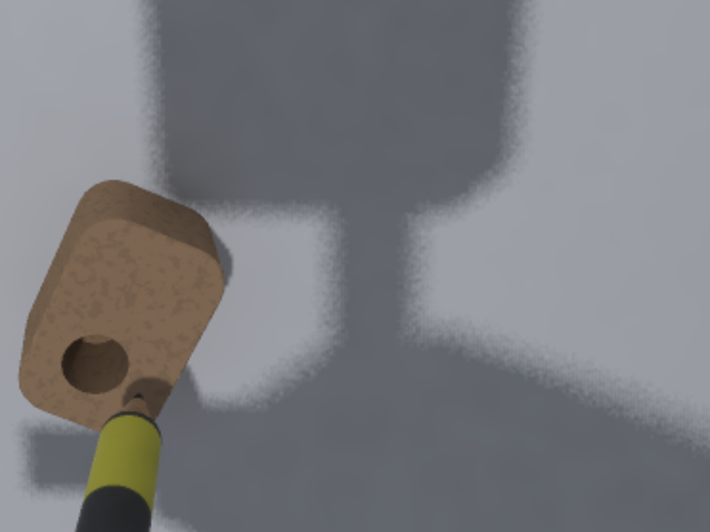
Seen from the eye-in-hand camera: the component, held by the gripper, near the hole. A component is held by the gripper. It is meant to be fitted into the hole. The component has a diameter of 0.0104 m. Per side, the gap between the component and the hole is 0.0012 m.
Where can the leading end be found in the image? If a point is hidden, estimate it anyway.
(139, 395)
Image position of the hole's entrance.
(95, 364)
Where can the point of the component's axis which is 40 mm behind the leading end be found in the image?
(117, 508)
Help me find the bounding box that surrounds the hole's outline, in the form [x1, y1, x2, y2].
[61, 334, 128, 393]
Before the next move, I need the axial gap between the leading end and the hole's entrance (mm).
6.7 mm
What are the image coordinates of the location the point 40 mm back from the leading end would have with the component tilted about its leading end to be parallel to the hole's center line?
(149, 530)
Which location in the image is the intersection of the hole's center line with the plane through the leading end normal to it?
(95, 382)
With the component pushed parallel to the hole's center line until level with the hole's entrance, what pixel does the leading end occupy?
(137, 377)
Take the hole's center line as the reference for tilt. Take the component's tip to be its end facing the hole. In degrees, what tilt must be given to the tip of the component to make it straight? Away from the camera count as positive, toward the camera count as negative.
-6°
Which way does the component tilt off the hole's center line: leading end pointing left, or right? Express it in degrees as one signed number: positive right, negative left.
7
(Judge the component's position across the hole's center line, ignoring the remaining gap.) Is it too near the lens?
No
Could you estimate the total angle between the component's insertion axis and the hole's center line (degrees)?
9°
